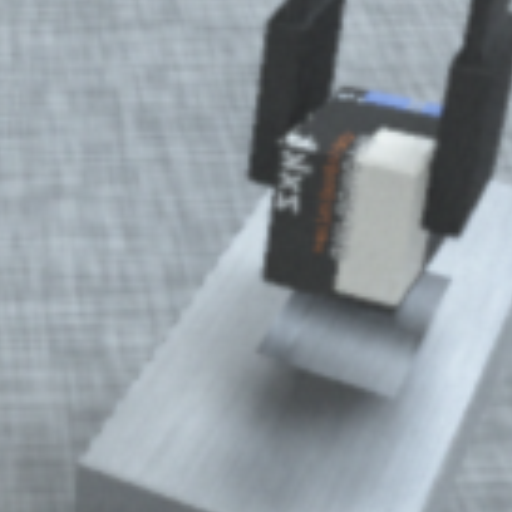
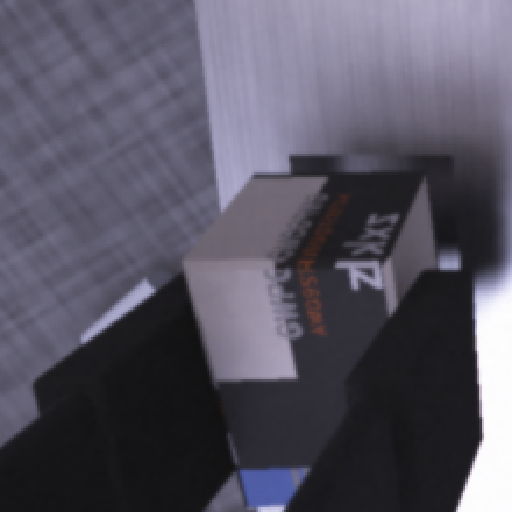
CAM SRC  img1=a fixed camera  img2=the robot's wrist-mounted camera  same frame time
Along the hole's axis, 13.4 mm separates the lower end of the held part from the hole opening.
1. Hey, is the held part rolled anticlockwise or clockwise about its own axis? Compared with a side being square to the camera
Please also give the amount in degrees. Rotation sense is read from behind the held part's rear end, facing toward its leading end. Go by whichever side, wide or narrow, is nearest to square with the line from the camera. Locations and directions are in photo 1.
Clockwise, 12°
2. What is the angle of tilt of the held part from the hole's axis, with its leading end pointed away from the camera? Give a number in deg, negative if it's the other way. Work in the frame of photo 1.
-12
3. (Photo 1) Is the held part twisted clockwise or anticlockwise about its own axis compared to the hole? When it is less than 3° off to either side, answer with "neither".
neither
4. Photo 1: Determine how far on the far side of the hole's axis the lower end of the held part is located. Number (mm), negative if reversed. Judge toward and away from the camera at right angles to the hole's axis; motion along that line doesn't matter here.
-2
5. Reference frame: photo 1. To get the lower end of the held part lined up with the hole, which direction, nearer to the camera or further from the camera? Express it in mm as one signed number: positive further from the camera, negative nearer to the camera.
2
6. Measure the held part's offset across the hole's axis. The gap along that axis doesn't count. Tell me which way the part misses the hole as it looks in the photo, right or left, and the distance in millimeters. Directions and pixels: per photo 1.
Left, 2 millimeters
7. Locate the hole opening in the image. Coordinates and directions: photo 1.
(356, 314)
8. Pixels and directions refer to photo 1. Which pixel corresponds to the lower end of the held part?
(355, 263)
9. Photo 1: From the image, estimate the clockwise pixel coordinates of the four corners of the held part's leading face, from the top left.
(326, 218), (439, 245), (390, 315), (267, 283)
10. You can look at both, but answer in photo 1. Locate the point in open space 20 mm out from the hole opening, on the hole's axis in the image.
(369, 230)
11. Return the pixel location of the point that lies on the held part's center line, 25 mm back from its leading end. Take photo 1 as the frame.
(374, 139)
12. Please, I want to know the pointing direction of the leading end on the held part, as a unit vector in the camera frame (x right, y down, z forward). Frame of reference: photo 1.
[-0.05, 0.94, 0.34]
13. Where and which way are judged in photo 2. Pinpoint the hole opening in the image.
(381, 274)
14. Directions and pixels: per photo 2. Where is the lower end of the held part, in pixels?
(361, 285)
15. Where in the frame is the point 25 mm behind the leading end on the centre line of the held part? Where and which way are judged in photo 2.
(318, 380)
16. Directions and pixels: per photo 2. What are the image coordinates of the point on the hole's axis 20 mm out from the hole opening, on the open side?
(342, 314)
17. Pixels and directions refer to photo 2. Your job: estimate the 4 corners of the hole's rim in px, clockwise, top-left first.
(288, 155), (452, 154), (467, 386), (313, 388)
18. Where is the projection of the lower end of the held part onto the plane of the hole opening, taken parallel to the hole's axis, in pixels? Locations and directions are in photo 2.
(386, 260)
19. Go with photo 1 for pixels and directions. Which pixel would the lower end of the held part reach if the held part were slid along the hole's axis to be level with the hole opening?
(347, 319)
